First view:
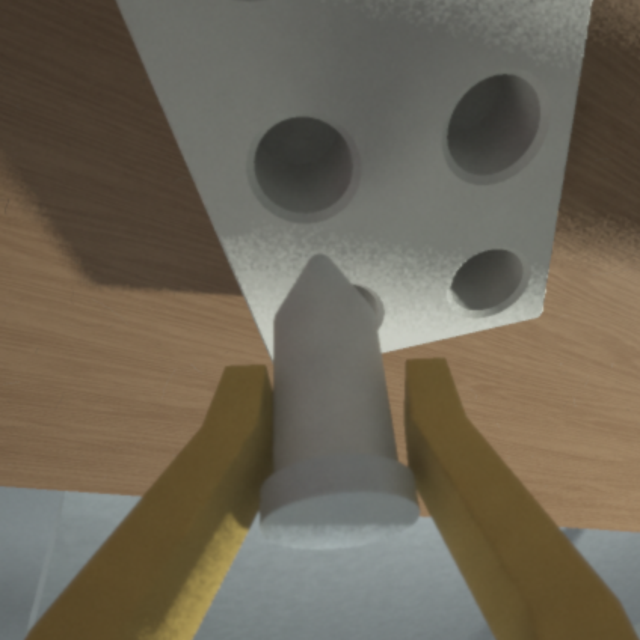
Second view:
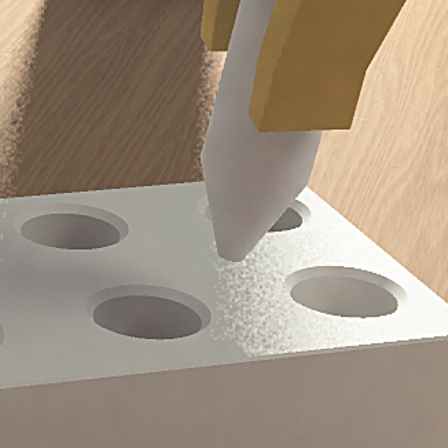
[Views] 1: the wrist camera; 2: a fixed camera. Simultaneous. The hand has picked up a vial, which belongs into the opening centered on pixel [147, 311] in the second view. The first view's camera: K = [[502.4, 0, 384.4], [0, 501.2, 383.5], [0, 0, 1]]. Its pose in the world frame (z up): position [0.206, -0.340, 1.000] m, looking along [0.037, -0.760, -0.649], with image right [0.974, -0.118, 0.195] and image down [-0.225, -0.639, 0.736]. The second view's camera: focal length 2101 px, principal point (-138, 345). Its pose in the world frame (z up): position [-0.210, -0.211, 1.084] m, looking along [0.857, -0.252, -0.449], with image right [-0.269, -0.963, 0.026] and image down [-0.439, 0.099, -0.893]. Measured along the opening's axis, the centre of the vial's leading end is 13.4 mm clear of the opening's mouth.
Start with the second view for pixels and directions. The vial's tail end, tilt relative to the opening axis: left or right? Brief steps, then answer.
Tip at (230, 255)
30 mm back along its center line: (262, 139)
If it were straight, that would be at (244, 136)
The difference has a component of 18.0 px right
At about 4.43 px/mm, that's 18.0 / 4.43 = 4.1 mm
Its tail end leans asin(4.1 / 30) = 8° that way, so its tip points left
So: right

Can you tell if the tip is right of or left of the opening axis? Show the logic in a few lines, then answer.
Tip at (230, 255), opening at (147, 311)
Gap along the axis ≈ 13.4 mm
Pushed straight in, it lands at (224, 306)
Its miss has a component of 76.1 px right
Scale that way ≈ 4.25 px/mm
Offset = 76.1 / 4.25 = 17.9 mm
So: right

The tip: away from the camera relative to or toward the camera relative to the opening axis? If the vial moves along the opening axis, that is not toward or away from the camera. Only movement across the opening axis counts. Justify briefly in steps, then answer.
The second view: tip at (230, 255), opening at (147, 311)
The first view: tip at (320, 262), opening at (305, 172)
Let g be the gap along the axis, d the offset away from the second view's camera, and s the offset to the right in the second view
s ≈ 17.9 mm
In the second view it looks 14.9 mm out along the axis: 0.9 g + 0.43 d - 0.01 s = 14.9
In the first view it looks -0.8 mm across the axis (right is positive): 0.92 d - 0.4 s = -0.8
Solving: g = 13.5 mm, d = 6.9 mm
So: away
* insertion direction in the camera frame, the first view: [-0.19, -0.74, 0.65]
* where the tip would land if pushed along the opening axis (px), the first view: (315, 236)
